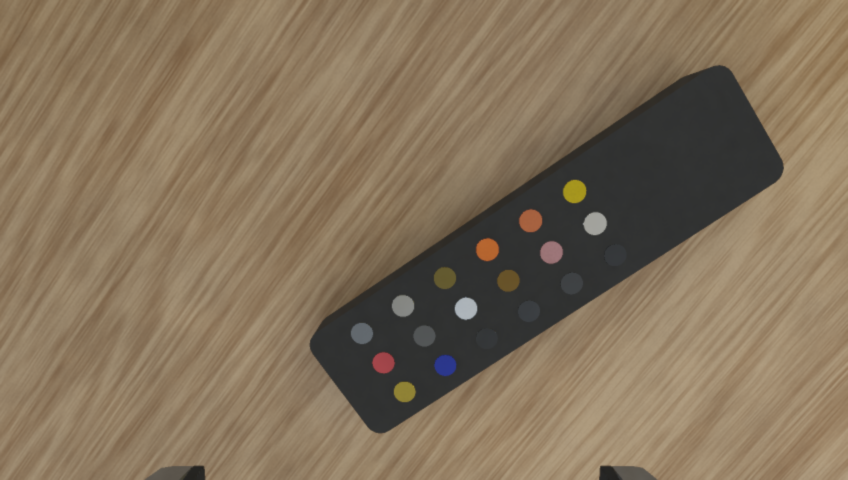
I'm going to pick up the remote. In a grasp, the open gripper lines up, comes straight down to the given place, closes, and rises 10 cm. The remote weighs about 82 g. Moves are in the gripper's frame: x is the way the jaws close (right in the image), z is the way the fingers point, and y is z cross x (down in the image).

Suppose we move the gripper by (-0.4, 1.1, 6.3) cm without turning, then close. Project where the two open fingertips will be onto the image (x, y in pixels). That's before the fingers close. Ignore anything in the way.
(278, 390) and (520, 390)

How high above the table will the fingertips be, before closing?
0.8 cm

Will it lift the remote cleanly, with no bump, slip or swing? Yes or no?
No
